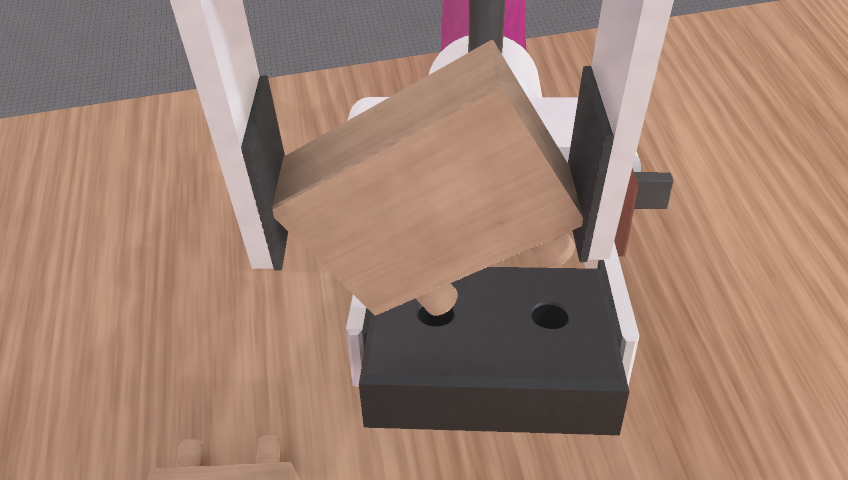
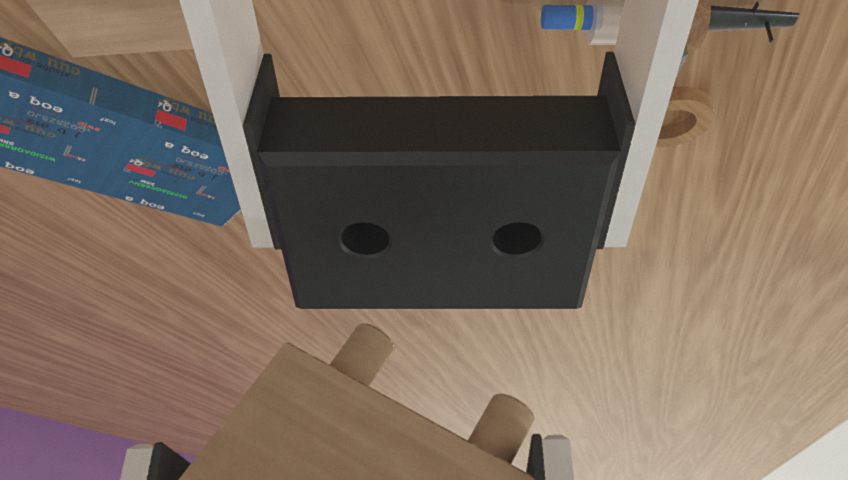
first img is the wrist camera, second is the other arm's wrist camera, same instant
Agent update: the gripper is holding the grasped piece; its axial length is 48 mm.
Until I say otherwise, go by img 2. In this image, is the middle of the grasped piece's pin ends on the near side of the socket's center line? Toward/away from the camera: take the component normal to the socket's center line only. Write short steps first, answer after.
Img 2: leading end at [443, 369], socket at [441, 241]
Img 1: leading end at [499, 278], socket at [493, 313]
Let g be the gap along the axis, d the offset away from img 2's camera, and s the offset to the right in img 2
s ≈ 0.3 mm
In img 2 it looks 23.2 mm out along the axis: 0.74 g + 0.67 d = 23.2
In img 1 it looks 7.9 mm out along the axis: 0.74 g - 0.67 d + 0.04 s = 7.9
Solving: g = 21.0 mm, d = 11.4 mm
Answer: no
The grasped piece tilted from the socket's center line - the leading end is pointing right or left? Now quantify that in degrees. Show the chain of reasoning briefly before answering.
Leading end at [443, 369]
20 mm back along its center line: [383, 464]
If it were straight, that would be at [443, 475]
The difference has a component of 61.4 px left
At about 6.06 px/mm, that's 61.4 / 6.06 = 10.1 mm
Its tail end leans asin(10.1 / 20) = 30° that way, so its leading end points right
Answer: right, 30 deg
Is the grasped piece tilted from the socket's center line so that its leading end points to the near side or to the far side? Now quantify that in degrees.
near side, 8 deg
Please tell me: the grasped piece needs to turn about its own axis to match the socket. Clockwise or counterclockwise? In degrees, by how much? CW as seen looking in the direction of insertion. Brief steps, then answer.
Across its leading end, its midline runs from [360, 326] to [535, 416]
Matched to the socket, that would run from [359, 324] to [535, 417]
So it's rolled about 2° counterclockwise
Answer: clockwise, 2 deg
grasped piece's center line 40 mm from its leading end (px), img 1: [399, 154]
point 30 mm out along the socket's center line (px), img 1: [497, 216]
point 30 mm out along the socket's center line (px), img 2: [441, 379]
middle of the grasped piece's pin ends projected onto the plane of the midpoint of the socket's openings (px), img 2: [442, 279]
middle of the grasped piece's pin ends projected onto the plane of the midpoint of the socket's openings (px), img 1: [495, 346]
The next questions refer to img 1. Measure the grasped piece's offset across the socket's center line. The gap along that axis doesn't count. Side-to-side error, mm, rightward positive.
1.0 mm
